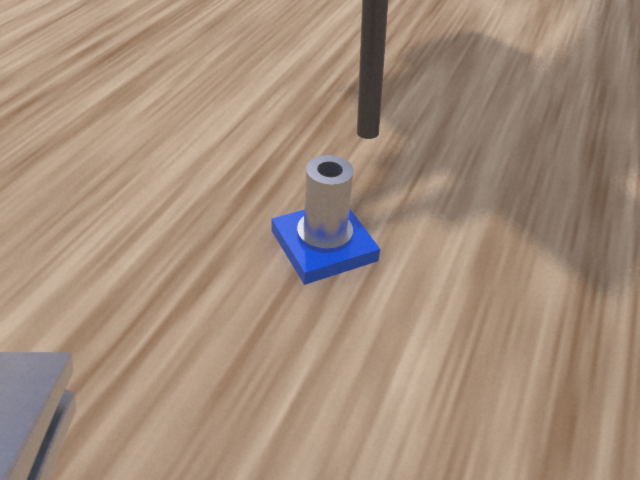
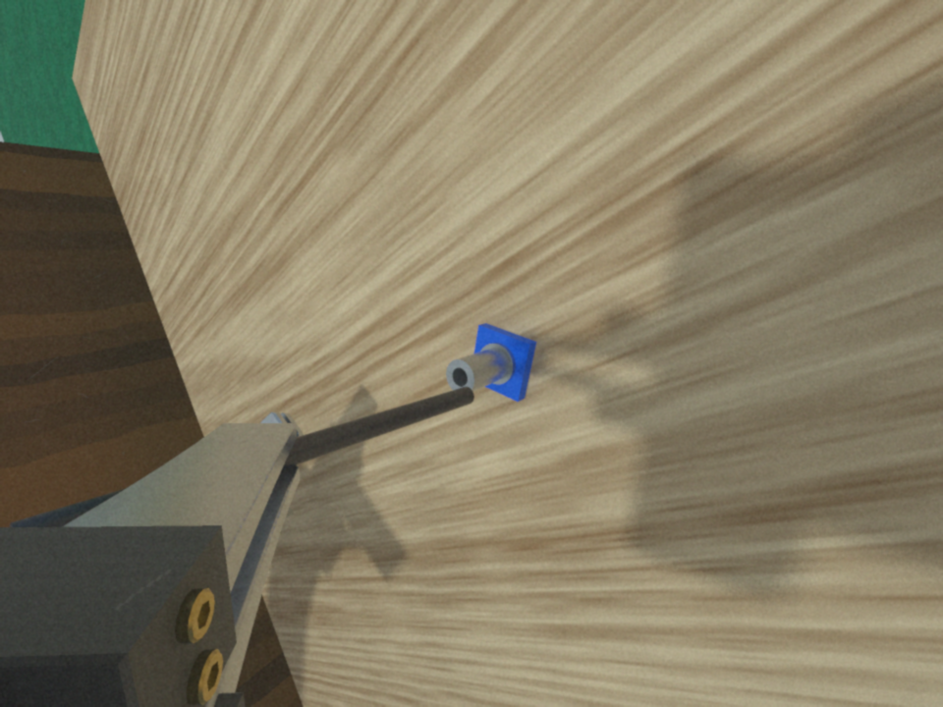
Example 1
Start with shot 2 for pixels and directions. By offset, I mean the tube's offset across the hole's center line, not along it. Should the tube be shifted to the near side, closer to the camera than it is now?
No
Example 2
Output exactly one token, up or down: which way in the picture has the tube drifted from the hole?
down
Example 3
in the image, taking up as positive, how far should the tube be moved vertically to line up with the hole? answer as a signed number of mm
+7 mm
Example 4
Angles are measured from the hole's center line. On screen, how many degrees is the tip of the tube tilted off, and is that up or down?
4°, down
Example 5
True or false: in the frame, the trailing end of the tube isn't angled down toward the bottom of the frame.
True
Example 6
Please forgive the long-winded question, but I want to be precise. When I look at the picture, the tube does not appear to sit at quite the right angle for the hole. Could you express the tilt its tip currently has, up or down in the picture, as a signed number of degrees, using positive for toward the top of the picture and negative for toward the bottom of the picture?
-4°
